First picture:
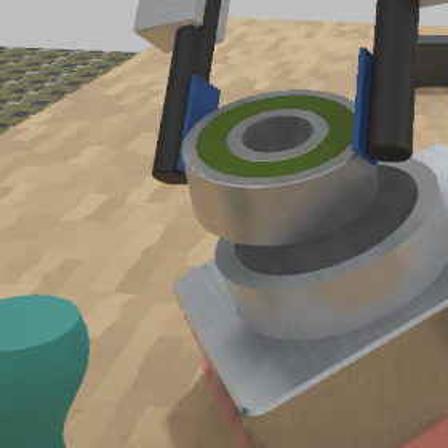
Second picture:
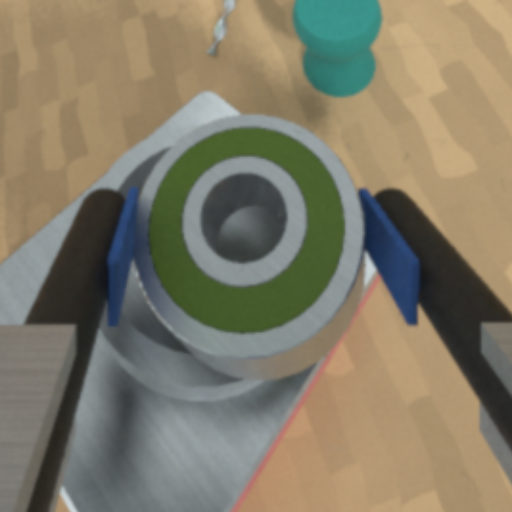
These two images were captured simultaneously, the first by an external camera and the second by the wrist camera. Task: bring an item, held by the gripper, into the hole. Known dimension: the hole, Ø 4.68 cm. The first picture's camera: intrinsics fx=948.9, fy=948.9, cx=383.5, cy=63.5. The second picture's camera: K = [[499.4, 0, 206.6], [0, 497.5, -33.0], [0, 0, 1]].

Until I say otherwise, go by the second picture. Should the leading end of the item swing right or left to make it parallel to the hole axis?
Left

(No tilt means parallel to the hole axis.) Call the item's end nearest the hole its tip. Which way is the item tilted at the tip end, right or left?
Right

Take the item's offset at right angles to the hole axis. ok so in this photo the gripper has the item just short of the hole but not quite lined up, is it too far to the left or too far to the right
too far to the right

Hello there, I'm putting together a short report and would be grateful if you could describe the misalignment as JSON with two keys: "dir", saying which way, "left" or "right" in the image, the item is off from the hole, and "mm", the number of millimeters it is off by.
{"dir": "right", "mm": 12.3}

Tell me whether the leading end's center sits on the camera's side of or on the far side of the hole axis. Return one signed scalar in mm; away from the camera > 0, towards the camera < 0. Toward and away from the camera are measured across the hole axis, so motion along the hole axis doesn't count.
-3.4

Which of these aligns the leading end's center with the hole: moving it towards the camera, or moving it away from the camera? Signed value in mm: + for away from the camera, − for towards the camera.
3.4

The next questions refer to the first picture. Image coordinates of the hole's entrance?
(326, 215)

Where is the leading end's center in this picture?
(286, 189)

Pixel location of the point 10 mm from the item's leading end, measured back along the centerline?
(280, 155)

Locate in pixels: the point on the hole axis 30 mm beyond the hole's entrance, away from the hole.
(285, 107)

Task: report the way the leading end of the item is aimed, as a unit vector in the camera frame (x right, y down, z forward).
[0.08, 0.90, 0.43]

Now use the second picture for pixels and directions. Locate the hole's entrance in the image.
(202, 231)

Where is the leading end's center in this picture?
(255, 246)

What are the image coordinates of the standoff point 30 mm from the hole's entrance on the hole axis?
(203, 168)

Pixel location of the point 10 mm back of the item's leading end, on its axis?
(248, 227)

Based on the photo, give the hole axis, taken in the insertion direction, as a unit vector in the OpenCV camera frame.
[-0.01, 0.76, 0.65]

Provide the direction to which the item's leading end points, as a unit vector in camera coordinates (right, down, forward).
[0.21, 0.74, 0.63]

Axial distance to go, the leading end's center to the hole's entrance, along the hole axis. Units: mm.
5.4 mm

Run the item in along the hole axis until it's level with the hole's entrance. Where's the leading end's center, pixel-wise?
(253, 255)

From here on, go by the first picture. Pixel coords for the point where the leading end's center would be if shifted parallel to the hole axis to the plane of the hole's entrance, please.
(293, 207)
